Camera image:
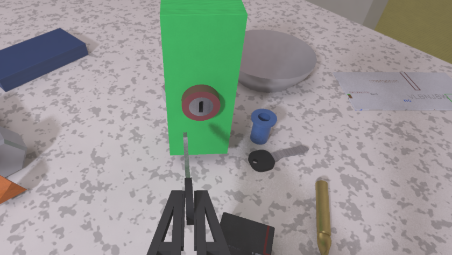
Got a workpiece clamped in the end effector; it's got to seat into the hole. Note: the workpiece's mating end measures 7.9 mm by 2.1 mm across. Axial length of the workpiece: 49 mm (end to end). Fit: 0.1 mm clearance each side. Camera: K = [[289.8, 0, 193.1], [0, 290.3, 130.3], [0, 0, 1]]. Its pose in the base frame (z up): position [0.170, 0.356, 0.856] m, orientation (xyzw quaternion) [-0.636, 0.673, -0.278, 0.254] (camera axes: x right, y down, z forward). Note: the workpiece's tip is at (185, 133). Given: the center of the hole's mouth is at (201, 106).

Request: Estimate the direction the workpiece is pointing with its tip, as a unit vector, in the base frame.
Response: [1.00, 0.00, -0.01]
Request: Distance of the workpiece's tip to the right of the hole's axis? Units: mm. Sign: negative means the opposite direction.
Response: -9.8
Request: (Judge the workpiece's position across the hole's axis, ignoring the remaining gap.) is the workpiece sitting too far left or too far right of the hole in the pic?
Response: too far left
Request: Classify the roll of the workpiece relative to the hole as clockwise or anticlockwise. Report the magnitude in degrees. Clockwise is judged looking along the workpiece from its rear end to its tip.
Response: 1° anticlockwise
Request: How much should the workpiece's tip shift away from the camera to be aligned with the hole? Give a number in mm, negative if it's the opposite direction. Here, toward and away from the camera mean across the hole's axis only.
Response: -0.5
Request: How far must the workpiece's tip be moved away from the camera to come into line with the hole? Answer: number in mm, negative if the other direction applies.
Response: -0.5
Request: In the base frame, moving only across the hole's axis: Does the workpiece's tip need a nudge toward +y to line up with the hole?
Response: no
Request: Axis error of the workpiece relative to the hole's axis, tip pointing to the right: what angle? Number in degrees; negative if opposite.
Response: -1
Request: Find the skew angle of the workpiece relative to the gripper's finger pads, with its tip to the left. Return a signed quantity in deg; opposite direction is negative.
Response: +4
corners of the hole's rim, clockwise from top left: (199, 101), (203, 101), (202, 112), (198, 112)
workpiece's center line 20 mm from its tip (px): (186, 164)
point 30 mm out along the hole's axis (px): (205, 146)
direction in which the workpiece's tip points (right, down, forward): [-0.06, -0.71, 0.70]
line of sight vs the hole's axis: 41°
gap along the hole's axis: 19.6 mm
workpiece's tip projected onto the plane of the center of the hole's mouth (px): (183, 108)
